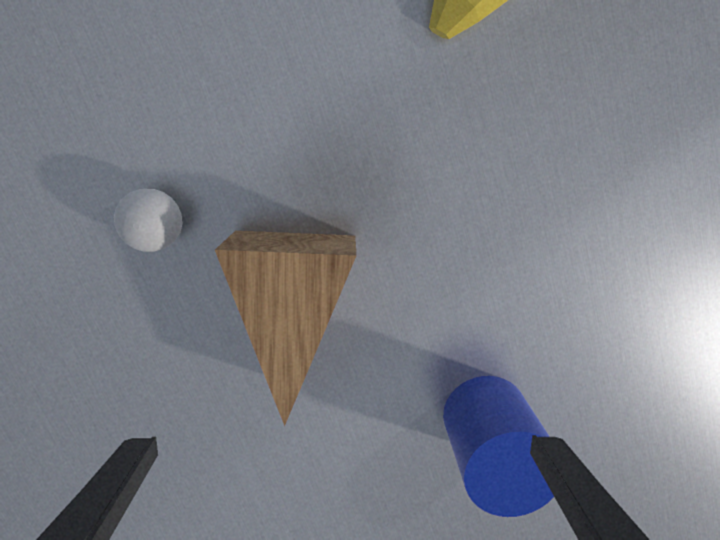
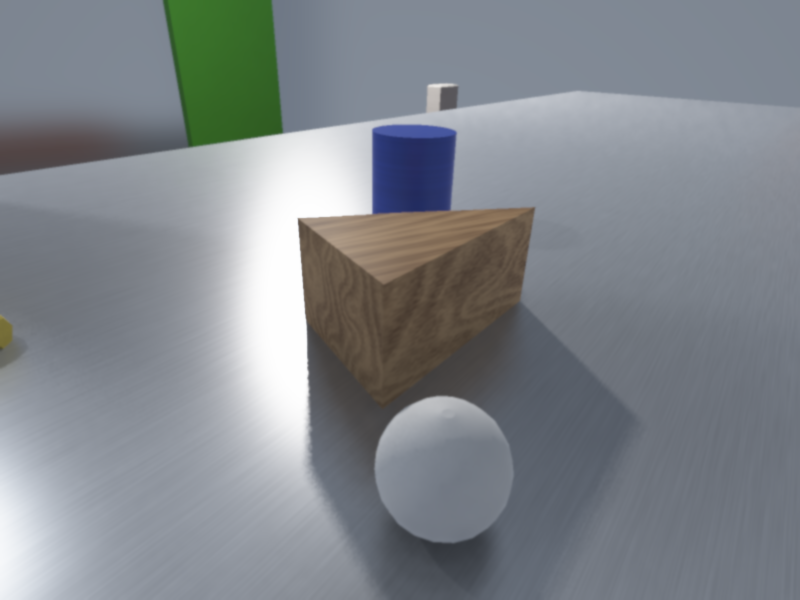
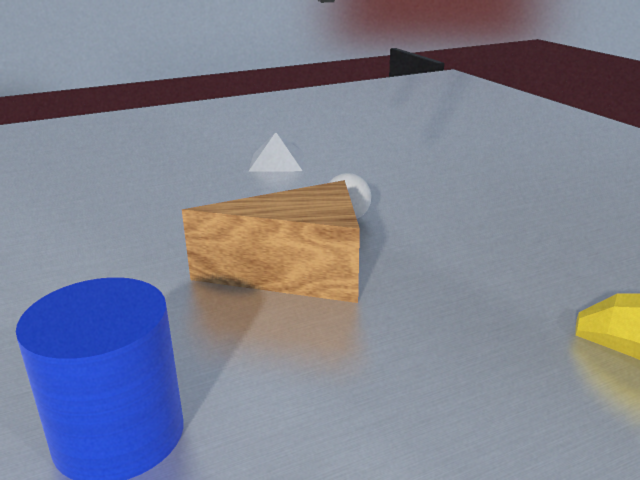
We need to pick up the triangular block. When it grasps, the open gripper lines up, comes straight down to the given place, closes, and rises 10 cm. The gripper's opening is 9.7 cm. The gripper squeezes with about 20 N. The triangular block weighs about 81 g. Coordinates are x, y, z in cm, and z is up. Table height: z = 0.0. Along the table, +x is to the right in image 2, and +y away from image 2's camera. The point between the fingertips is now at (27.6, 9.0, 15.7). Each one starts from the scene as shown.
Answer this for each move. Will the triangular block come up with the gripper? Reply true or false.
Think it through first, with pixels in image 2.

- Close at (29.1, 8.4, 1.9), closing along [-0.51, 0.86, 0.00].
Open fingertips: (340, 238) and (462, 332)
Their height above the table: 1.9 cm
Way in: clear.
The fingers overlap it by 2.5 cm from their tips.
Width at the pads: 4.3 cm
Once gripped, the pads press on it about 20° from head-on.
Weight: about 81 g
Center of mass: (409, 286), 0.2 cm horizontally from the middle of where it's gripped
The pads can hold that.
Answer: true

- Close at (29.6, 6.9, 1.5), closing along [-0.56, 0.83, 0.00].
Open fingertips: (344, 260) and (491, 366)
Their height above the table: 1.5 cm
Way in: clear.
The fingers overlap it by 3.0 cm from their tips.
Width at the pads: 4.6 cm
Once gripped, the pads press on it about 20° from head-on.
Weight: about 81 g
Center of mass: (409, 286), 0.2 cm horizontally from the middle of where it's gripped
The pads can hold that.
Answer: true

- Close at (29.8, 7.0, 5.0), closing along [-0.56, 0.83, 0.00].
Open fingertips: (345, 183) and (510, 262)
Their height above the table: 5.0 cm
Way in: clear.
Between the pads: nothing. They close 0.6 cm short of it.
Answer: false

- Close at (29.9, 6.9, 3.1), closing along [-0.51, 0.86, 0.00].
Open fingertips: (355, 225) and (501, 324)
Their height above the table: 3.1 cm
Way in: clear.
The fingers overlap it by 1.3 cm from their tips.
Width at the pads: 4.4 cm
Once gripped, the pads press on it about 20° from head-on.
Weight: about 81 g
Center of mass: (409, 286), 0.2 cm horizontally from the middle of where it's gripped
The pads can hold that.
Answer: true

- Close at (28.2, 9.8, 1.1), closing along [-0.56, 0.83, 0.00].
Open fingertips: (323, 243) and (438, 327)
Their height above the table: 1.1 cm
Way in: a finger hits the triangular block at (452, 243).
Answer: false
